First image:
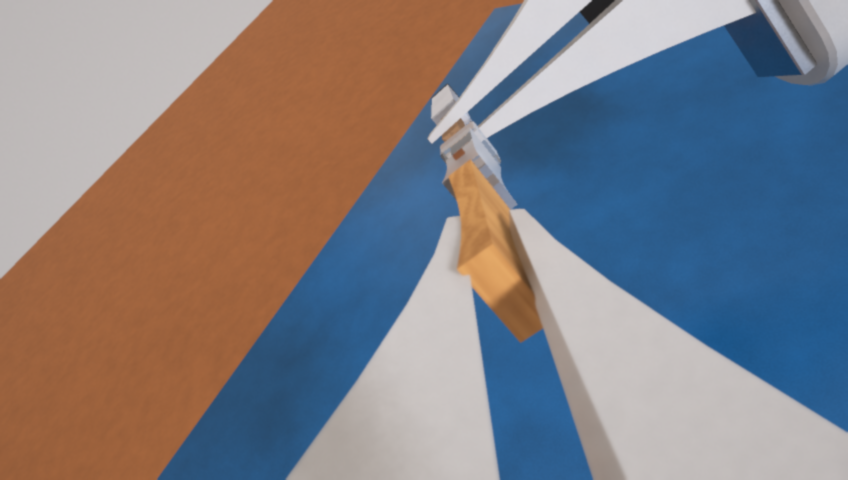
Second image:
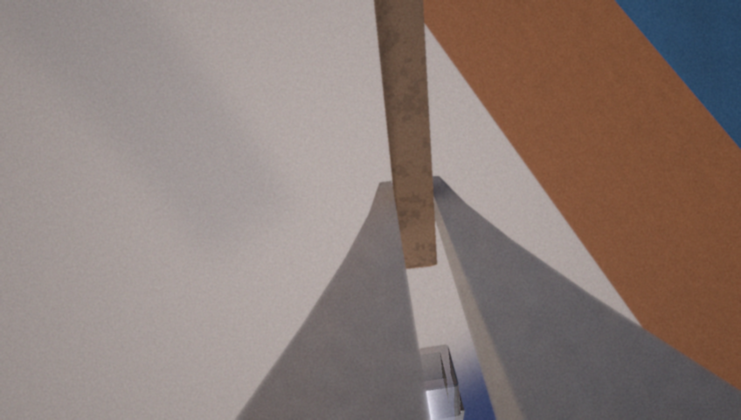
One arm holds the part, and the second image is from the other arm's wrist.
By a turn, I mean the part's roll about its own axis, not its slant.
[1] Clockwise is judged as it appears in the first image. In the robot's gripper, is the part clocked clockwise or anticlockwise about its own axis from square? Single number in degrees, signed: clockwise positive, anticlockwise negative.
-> -31.5
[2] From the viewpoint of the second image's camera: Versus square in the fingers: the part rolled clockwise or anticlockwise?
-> clockwise
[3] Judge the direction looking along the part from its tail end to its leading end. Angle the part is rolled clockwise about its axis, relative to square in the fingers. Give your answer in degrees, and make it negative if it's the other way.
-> -31.5
